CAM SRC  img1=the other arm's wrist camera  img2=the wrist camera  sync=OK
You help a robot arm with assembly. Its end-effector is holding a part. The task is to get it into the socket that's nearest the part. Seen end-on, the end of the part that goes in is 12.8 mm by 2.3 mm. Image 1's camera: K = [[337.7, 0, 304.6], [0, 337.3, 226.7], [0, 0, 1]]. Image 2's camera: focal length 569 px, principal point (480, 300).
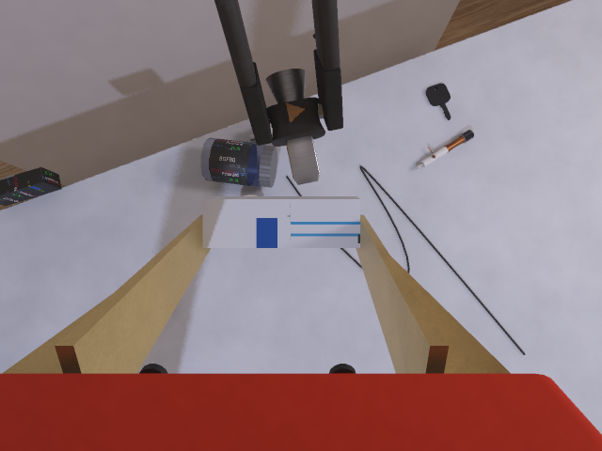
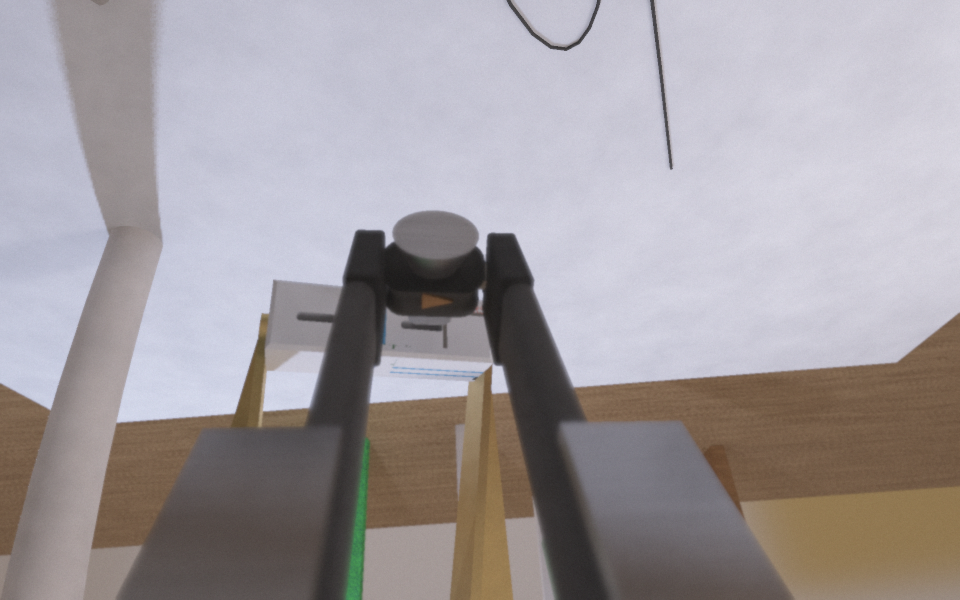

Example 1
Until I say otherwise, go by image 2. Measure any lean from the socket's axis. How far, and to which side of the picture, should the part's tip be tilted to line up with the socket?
12° to the left

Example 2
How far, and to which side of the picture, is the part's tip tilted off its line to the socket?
12° to the right

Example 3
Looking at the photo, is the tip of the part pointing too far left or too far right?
It's pointing too far right.

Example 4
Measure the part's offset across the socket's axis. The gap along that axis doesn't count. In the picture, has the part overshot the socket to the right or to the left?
It has overshot to the right.

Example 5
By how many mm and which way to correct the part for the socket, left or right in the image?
0.9 mm left

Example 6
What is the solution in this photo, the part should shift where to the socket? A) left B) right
A

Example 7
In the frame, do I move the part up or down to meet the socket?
up

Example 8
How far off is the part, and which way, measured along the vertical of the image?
1.3 mm toward the bottom
